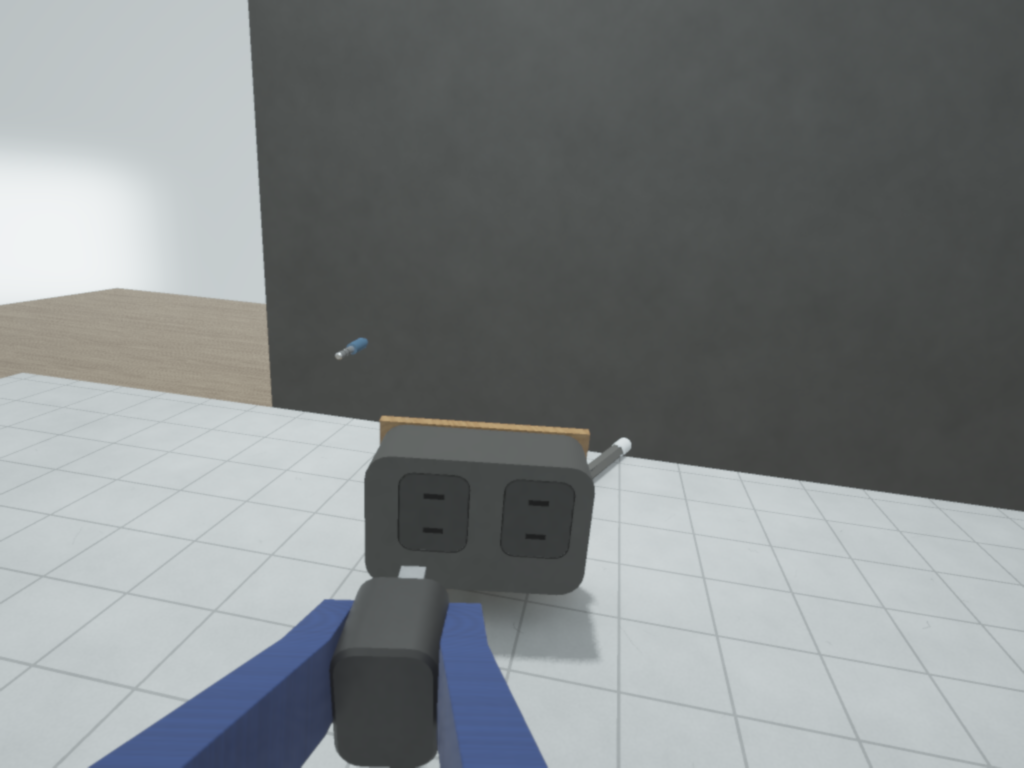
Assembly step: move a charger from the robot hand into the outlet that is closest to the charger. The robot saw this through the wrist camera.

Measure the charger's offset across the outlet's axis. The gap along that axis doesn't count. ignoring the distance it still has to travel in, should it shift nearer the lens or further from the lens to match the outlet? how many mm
further from the lens, 1 mm
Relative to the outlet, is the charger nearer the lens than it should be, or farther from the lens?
Nearer
